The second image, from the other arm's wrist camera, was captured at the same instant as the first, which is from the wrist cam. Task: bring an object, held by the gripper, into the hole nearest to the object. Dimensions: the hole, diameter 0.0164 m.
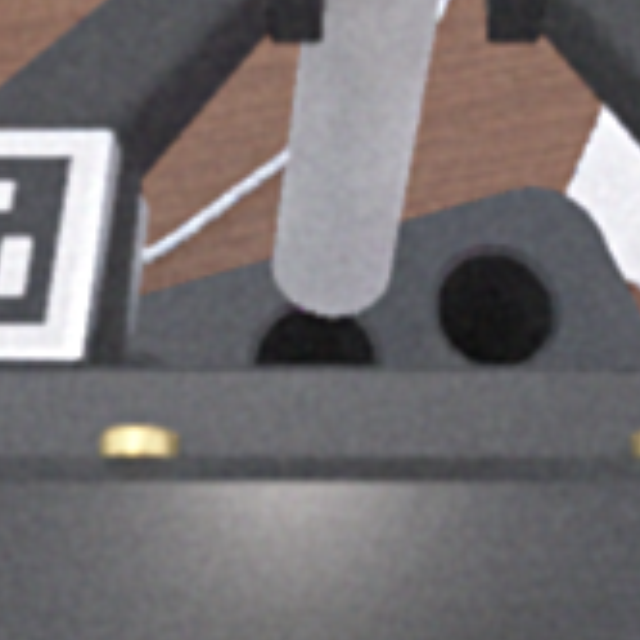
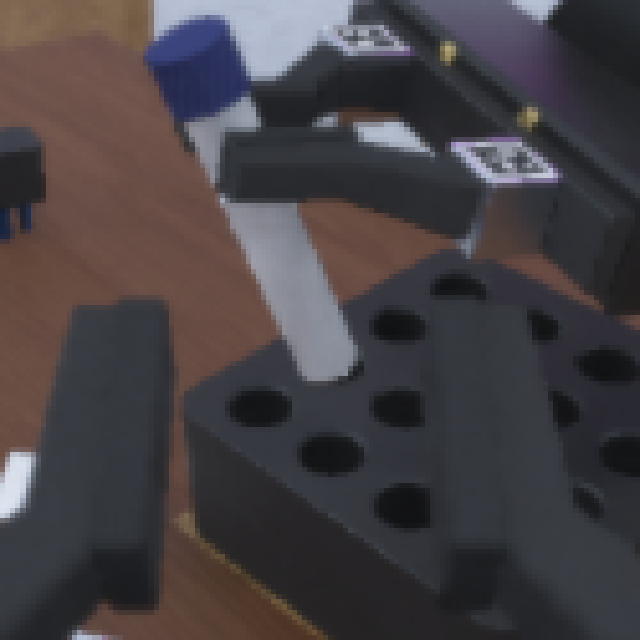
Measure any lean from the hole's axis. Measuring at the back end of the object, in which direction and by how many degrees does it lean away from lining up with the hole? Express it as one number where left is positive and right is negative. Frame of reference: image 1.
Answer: -6°
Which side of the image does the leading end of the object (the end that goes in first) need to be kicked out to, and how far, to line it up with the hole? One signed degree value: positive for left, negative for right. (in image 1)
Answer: -6°
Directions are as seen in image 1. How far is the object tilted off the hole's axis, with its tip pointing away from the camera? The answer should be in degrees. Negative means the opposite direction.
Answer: -18
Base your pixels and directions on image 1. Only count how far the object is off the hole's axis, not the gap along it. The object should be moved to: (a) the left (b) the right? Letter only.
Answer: a
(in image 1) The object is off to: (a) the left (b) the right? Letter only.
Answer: b
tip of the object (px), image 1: (330, 273)
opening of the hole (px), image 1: (315, 361)
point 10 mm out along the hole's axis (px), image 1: (315, 327)
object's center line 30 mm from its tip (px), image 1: (362, 69)
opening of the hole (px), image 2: (331, 451)
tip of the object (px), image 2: (329, 364)
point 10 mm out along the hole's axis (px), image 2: (331, 420)
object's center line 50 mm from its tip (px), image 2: (252, 190)
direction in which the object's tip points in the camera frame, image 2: [0.34, 0.71, 0.62]
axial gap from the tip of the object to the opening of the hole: 0.0256 m
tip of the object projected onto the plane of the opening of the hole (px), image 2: (330, 446)
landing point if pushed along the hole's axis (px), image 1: (327, 364)
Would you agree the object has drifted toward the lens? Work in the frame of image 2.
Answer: No
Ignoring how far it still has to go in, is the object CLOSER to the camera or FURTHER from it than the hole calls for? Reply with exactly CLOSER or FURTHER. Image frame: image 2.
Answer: FURTHER
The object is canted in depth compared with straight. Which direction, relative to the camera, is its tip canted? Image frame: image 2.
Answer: Away from the camera
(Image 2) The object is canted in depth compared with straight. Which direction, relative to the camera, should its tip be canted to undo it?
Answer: Toward the camera
